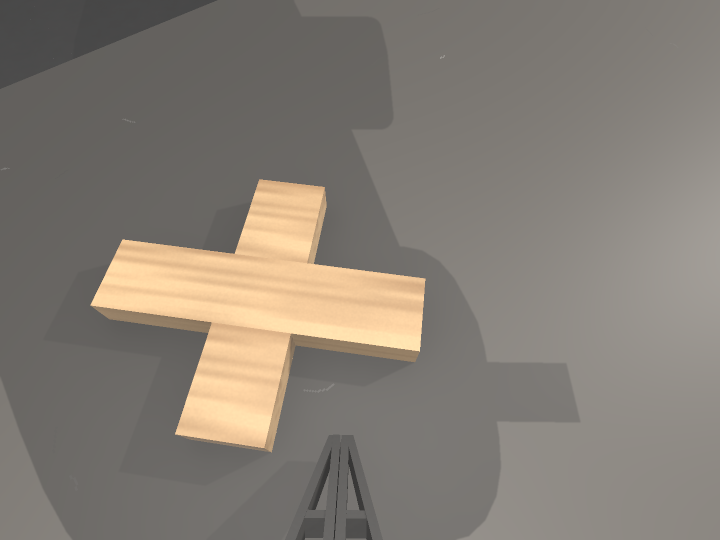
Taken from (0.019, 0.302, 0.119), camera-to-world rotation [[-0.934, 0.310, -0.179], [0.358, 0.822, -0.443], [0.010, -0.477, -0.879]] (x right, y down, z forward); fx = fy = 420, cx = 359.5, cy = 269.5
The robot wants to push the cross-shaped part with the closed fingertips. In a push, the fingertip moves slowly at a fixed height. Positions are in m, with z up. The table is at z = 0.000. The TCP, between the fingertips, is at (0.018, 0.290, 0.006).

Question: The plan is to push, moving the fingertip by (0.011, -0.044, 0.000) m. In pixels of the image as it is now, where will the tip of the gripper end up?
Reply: (255, 307)

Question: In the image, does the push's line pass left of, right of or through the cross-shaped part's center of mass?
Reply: Left of it

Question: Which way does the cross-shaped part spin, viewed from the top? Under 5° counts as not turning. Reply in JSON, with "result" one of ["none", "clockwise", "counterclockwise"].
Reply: {"result": "clockwise"}
